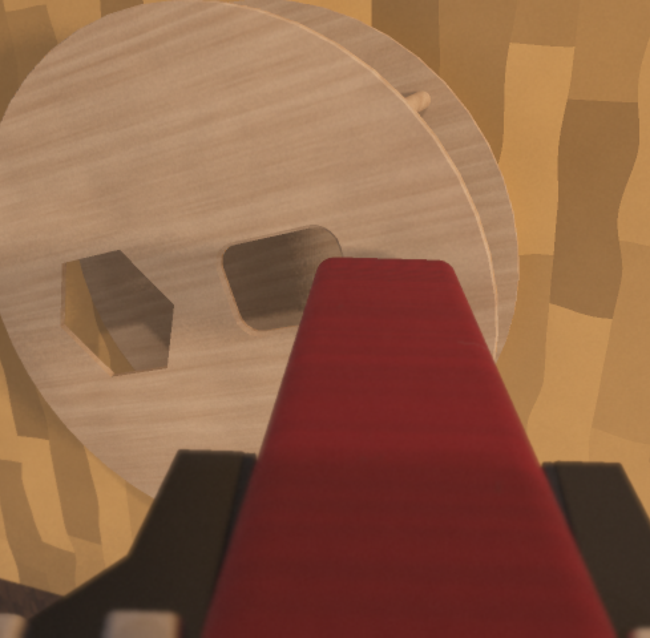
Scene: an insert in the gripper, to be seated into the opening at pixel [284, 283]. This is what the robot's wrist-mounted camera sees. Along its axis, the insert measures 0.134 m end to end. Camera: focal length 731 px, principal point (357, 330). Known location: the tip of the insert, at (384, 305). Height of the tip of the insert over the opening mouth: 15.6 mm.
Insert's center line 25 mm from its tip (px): (386, 340)
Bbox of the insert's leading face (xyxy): [315, 256, 457, 352]
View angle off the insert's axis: 16°
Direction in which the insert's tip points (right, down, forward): [0.02, -0.32, 0.95]
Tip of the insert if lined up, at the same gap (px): (259, 304)
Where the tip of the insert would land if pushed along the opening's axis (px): (402, 282)
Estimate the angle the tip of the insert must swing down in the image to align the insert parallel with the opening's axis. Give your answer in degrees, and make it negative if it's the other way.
-6
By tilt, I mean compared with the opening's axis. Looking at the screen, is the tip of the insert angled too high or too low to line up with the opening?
Too low
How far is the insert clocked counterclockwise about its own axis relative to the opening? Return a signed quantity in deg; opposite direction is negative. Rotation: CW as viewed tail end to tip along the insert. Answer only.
-17
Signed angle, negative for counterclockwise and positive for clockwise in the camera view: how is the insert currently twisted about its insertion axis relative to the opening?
17°
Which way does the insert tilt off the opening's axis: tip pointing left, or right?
Left
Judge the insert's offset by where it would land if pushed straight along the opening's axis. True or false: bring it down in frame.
True
